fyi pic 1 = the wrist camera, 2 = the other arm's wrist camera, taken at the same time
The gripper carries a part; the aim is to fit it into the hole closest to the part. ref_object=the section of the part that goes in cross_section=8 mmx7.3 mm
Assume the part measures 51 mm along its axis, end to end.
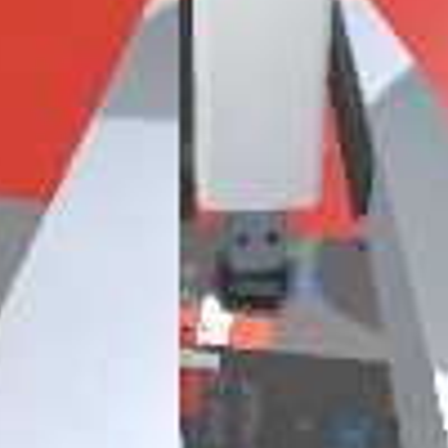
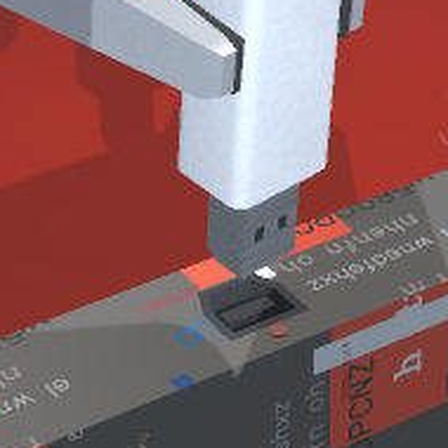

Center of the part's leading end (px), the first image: (255, 250)
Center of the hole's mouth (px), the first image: (254, 284)
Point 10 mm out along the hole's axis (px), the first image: (255, 235)
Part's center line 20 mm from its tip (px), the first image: (257, 128)
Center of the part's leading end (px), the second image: (246, 251)
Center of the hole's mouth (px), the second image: (247, 303)
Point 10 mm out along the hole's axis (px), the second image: (246, 233)
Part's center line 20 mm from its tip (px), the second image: (256, 111)
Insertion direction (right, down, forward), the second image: [-0.06, 0.87, 0.50]
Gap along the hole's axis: 0.74 cm
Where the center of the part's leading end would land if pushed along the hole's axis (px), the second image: (246, 303)
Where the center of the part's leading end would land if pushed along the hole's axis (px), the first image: (253, 285)
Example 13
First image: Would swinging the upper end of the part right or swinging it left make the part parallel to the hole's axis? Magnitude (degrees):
0 degrees
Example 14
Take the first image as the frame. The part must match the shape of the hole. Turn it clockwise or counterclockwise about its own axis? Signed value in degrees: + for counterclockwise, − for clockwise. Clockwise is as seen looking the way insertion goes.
-10
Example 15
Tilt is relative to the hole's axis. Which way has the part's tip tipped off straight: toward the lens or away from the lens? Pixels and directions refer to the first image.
Toward the lens, by 5°.
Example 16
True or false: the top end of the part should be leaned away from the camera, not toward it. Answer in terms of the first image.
False
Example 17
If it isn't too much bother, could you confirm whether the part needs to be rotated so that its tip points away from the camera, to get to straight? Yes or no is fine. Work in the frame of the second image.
No
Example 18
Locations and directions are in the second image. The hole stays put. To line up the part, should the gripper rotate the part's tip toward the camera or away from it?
Rotate the tip 4° toward the camera.
